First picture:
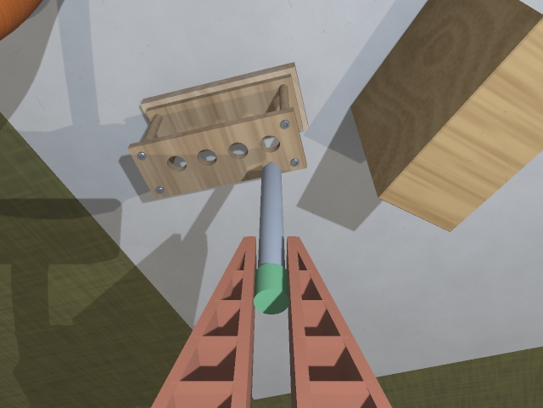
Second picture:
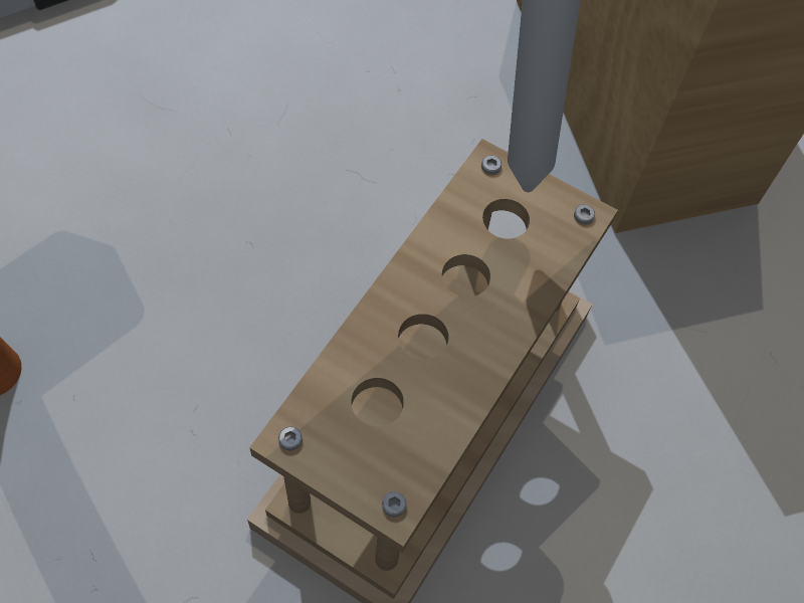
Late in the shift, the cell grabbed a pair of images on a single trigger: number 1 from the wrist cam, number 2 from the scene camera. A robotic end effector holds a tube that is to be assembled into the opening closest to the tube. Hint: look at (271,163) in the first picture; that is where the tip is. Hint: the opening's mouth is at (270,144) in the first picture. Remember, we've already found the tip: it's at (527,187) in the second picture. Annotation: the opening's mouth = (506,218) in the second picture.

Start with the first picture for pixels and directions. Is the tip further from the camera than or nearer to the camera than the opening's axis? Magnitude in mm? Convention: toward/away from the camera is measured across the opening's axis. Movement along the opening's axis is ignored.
2.7 mm further
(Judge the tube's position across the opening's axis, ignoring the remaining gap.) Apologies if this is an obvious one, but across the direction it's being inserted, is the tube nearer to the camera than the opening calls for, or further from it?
further
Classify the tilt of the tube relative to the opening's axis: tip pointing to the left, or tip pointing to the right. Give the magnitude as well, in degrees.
0 degrees
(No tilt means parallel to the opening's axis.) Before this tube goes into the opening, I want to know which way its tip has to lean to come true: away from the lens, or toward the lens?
Toward the lens
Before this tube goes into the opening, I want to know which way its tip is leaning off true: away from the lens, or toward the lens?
Away from the lens
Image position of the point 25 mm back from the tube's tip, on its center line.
(271,190)
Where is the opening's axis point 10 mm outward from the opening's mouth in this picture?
(269,154)
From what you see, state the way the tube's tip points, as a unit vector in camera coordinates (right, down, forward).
[0.00, -0.55, 0.83]
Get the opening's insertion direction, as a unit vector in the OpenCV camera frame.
[0.00, -0.64, 0.77]
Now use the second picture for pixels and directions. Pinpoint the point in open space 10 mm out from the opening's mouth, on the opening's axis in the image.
(512,191)
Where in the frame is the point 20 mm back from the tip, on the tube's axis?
(536,118)
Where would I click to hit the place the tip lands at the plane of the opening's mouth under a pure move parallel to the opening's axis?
(517,224)
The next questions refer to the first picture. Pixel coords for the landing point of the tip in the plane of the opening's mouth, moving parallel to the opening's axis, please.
(271,148)
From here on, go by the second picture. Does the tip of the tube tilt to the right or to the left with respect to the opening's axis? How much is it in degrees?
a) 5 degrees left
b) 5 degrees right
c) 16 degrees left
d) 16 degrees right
b
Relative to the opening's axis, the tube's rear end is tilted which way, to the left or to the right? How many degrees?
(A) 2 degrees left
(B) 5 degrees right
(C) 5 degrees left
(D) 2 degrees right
C
